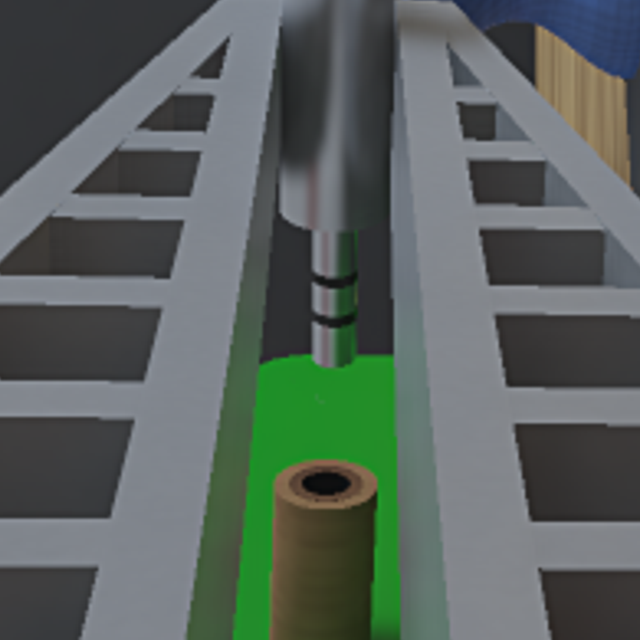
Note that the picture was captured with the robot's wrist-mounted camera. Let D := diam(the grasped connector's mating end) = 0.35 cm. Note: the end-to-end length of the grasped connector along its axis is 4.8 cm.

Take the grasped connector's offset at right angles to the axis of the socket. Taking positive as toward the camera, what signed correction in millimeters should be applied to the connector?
-1.0 mm
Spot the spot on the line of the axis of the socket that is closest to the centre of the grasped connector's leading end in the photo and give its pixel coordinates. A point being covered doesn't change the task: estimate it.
[331, 357]
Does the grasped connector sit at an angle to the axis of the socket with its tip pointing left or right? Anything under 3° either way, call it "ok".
ok
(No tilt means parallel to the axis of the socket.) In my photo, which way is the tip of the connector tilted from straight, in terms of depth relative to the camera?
Away from the camera
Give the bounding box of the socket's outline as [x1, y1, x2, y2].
[301, 472, 350, 496]
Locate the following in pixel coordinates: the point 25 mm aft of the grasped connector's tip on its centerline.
[337, 78]
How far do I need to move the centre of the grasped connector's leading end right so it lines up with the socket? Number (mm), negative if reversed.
-0.3
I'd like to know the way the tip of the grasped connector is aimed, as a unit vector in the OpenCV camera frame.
[-0.06, 0.93, 0.36]
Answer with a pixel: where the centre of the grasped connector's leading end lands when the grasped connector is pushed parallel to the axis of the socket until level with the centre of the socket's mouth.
[329, 489]
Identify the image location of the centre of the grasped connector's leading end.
[334, 362]
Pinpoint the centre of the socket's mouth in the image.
[326, 483]
